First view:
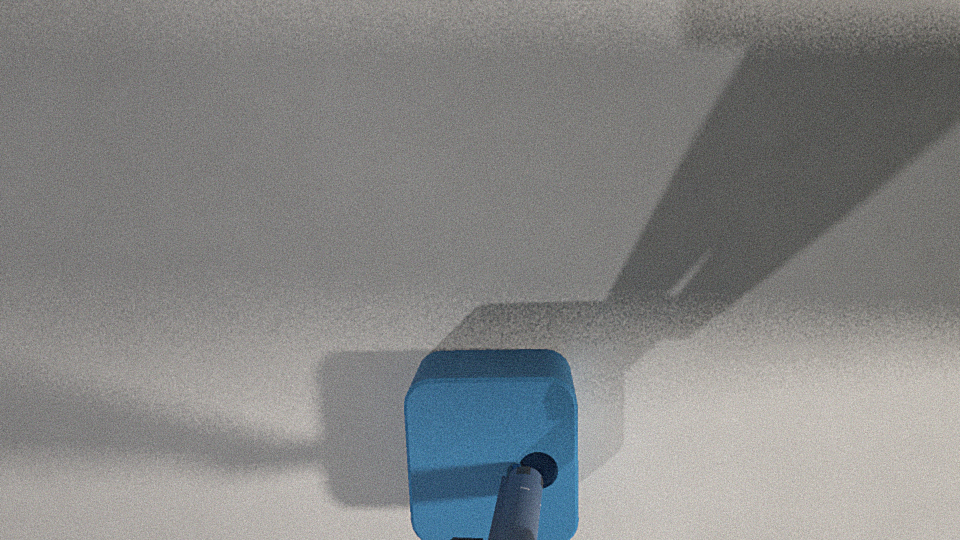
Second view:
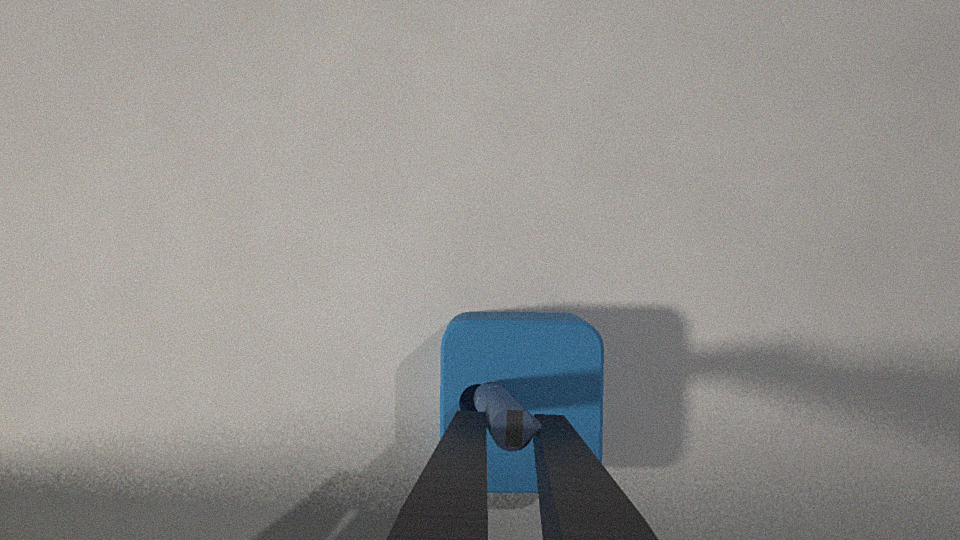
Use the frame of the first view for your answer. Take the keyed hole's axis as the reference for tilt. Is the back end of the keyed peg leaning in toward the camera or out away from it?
away
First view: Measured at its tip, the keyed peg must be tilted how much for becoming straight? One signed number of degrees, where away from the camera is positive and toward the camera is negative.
+4°
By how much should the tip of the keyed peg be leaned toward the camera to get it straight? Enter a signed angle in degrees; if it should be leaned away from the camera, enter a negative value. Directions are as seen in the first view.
-4°
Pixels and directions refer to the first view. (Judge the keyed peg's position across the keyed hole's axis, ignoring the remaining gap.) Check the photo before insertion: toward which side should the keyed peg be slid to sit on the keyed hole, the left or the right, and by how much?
The right, 3.5 mm
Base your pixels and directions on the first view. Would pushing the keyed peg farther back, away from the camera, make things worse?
Yes
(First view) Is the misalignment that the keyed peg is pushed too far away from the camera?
Yes
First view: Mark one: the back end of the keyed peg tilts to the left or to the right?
left
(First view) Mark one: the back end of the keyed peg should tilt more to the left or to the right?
right
